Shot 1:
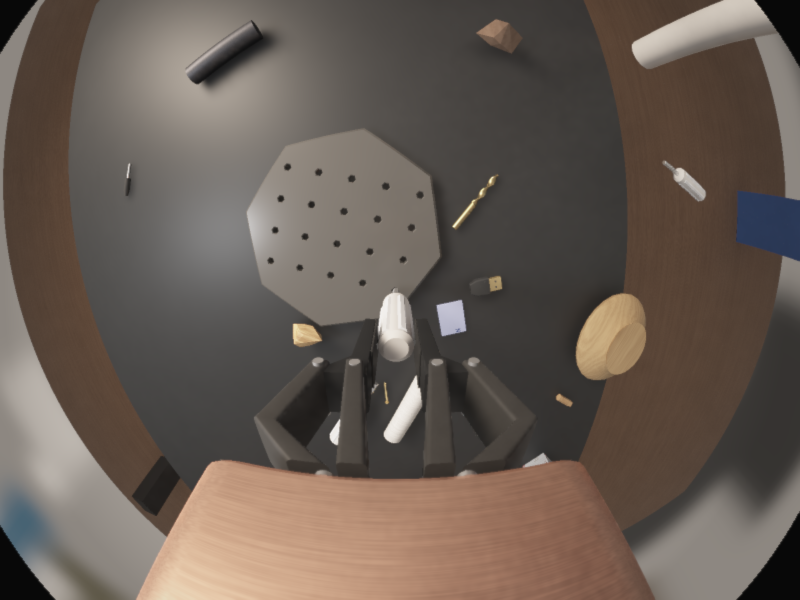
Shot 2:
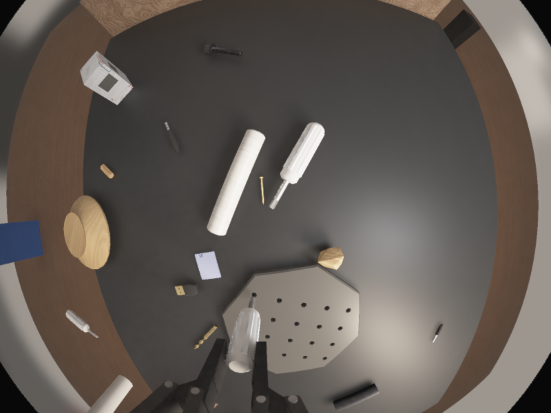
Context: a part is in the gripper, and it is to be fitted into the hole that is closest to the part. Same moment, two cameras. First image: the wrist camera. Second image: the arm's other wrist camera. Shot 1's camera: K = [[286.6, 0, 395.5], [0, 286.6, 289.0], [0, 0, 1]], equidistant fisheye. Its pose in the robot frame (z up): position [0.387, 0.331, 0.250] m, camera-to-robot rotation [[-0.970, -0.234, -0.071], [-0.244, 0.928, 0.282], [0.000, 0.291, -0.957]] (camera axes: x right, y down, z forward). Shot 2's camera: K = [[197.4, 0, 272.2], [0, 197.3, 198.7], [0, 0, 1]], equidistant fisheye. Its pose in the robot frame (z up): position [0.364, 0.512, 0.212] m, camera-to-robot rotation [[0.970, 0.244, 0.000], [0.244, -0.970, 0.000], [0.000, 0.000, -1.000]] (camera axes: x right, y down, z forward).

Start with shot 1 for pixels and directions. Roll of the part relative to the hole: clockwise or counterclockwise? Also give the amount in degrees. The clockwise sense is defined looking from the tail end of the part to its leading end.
Can't tell exactly from this view: probably between 15° clockwise and 21° counterclockwise. A closer look or another angle would help.

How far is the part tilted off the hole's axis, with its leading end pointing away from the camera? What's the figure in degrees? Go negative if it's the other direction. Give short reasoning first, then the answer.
If it were straight, the part would be seen about 17° from end-on
It's seen about 17° from end-on
Its tail end leans 17 - 17 = 0°
Answer: 0

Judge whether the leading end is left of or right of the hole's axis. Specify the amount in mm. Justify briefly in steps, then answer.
Leading end at (396, 290), hole at (395, 291)
Gap along the axis ≈ 5.2 mm
Pushed straight in, it lands at (396, 289)
Its miss has a component of 0.7 px right
Scale that way ≈ 1.14 px/mm
Offset = 0.7 / 1.14 = 0.6 mm
Answer: 0.6 mm right

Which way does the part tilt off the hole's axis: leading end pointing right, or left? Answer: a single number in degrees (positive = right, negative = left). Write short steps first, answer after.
Leading end at (396, 290)
50 mm back along its center line: (396, 312)
If it were straight, that would be at (396, 312)
The difference has a component of 0.0 px right
At about 1.45 px/mm, that's 0.0 / 1.45 = 0.0 mm
Its tail end leans asin(0.0 / 50) = 0° that way
Answer: 0
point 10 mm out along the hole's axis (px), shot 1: (395, 294)
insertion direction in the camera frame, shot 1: [0.00, -0.29, 0.96]
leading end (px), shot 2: (252, 298)
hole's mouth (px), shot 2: (253, 295)
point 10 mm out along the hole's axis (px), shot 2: (252, 299)
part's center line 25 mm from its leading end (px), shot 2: (250, 310)
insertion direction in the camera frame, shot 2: [0.00, 0.00, 1.00]
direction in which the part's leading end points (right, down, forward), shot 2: [0.00, 0.00, 1.00]
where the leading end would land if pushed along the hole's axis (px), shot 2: (253, 296)

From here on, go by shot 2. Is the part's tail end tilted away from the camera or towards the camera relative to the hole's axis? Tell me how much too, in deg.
0°
